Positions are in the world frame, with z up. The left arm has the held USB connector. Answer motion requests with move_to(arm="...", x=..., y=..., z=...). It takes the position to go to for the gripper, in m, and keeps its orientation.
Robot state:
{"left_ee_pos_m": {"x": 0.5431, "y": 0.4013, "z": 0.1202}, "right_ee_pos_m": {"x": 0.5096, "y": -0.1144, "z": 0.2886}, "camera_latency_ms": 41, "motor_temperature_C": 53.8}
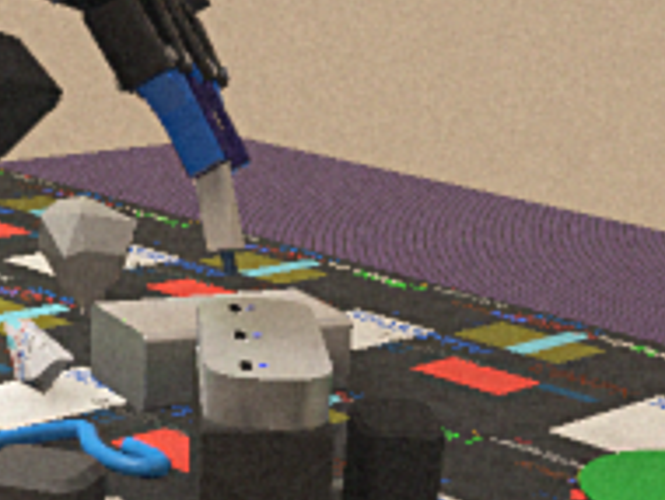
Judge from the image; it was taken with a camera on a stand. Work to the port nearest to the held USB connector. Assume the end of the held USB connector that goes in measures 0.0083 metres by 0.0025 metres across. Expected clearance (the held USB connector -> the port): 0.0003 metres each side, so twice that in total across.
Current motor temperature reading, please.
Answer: 53.8 C

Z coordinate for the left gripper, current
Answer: 0.1202

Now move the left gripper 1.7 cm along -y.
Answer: move_to(arm="left", x=0.5431, y=0.3843, z=0.1202)
